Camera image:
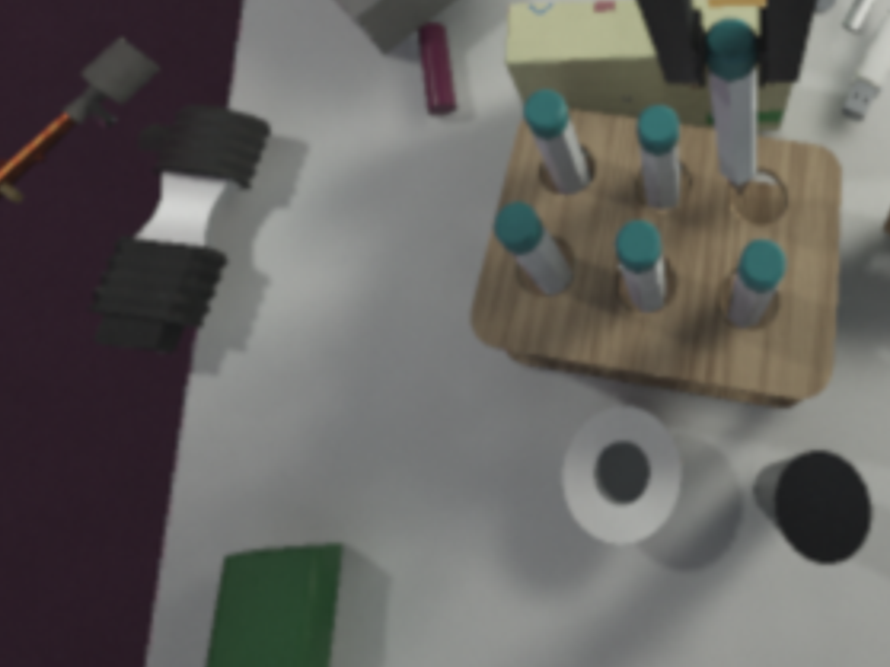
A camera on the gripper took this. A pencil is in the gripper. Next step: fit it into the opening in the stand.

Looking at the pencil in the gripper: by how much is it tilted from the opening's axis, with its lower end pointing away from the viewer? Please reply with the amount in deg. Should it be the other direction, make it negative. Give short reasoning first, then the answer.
Lower end at [740, 194]
50 mm back along its center line: [735, 124]
If it were straight, that would be at [753, 134]
The difference has a component of 5.5 px away from the viewer
At about 4.08 px/mm, that's 5.5 / 4.08 = 1.3 mm
Its top leans asin(1.3 / 50) = 1° that way, so its lower end points toward the viewer
Answer: -1

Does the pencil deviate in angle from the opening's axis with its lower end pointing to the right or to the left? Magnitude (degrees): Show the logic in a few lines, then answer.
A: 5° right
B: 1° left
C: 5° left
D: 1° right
Lower end at [740, 194]
50 mm back along its center line: [735, 124]
If it were straight, that would be at [753, 134]
The difference has a component of 19.4 px to the left
At about 4.35 px/mm, that's 19.4 / 4.35 = 4.5 mm
Its top leans asin(4.5 / 50) = 5° that way, so its lower end points to the right
Answer: A
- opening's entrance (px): [758, 196]
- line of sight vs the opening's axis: 16°

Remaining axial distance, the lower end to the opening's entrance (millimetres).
Unclear at this size: probably 0 to 20 mm. A closer look would help.
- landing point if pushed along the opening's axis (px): [740, 195]
